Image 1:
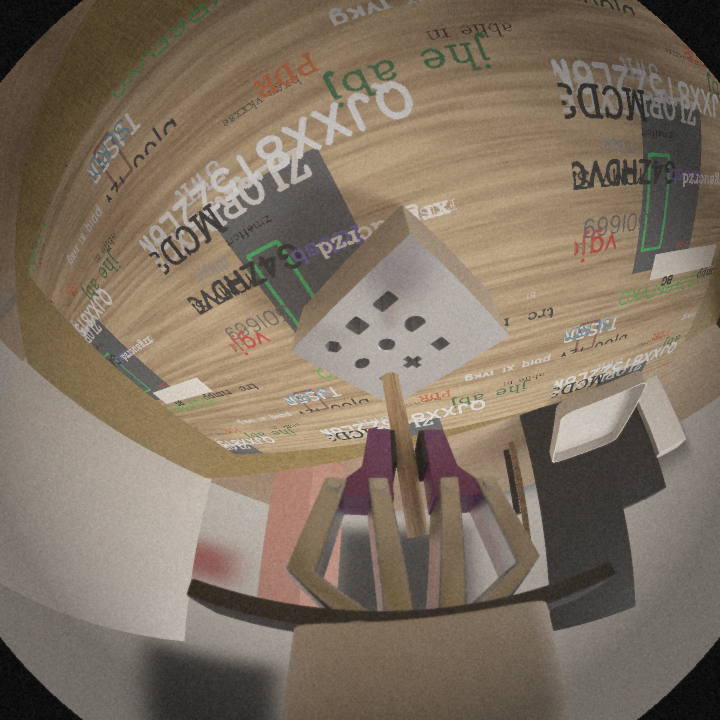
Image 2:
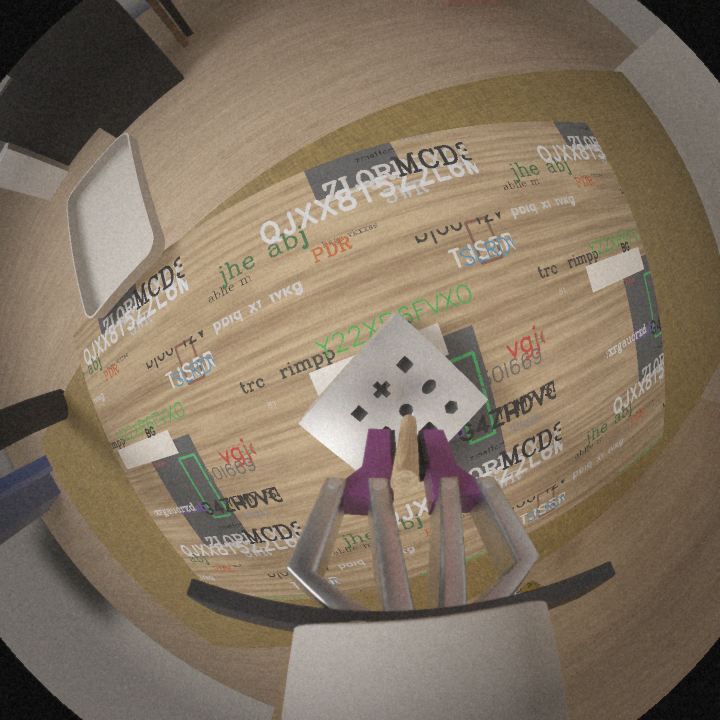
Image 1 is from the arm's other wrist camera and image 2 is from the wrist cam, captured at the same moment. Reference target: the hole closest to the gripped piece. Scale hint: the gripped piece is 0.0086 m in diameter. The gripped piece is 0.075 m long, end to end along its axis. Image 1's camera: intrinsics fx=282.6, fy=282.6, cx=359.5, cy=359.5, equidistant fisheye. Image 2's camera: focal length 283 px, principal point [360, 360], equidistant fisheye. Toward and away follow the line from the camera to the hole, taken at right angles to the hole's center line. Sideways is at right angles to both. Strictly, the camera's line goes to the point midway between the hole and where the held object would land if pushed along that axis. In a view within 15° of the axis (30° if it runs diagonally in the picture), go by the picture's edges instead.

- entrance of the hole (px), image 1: [386, 345]
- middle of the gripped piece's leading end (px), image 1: [390, 377]
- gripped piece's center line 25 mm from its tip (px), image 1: [399, 423]
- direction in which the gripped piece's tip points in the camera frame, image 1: [-0.11, -0.81, 0.57]
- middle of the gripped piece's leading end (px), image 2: [408, 422]
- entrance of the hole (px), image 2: [406, 410]
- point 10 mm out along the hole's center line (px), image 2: [408, 416]
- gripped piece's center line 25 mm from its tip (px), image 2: [408, 435]
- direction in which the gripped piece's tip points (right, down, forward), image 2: [0.18, -0.03, 0.98]
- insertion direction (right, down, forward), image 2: [0.03, -0.14, 0.99]
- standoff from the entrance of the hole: 21.3 mm
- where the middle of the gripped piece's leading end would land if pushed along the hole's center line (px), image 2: [404, 410]
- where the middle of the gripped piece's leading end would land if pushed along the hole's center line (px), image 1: [389, 345]

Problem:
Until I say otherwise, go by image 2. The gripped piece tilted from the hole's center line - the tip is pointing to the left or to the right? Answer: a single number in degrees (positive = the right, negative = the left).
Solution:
5.6

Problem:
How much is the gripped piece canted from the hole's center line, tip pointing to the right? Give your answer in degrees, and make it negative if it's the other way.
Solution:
5.6

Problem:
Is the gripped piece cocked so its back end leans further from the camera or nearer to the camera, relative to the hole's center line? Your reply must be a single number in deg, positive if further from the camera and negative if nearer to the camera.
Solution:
-9.1

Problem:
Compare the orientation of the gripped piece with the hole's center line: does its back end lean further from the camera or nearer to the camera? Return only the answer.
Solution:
nearer

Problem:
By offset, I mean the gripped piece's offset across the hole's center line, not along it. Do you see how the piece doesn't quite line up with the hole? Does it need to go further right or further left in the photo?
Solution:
It needs to go further right.
